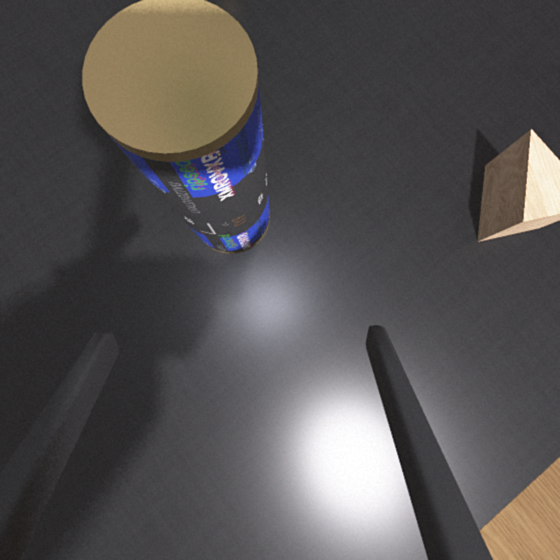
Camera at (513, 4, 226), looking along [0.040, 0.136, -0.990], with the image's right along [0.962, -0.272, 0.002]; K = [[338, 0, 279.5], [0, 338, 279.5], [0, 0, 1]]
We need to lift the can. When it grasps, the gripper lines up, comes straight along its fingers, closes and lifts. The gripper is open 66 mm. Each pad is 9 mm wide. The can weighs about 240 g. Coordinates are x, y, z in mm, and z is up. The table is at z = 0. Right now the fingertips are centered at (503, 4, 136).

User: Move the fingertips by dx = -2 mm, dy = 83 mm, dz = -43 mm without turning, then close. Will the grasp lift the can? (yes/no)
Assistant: yes

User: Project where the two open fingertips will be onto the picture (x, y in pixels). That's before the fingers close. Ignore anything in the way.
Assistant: (119, 146) and (276, 143)

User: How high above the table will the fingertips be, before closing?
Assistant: 93 mm
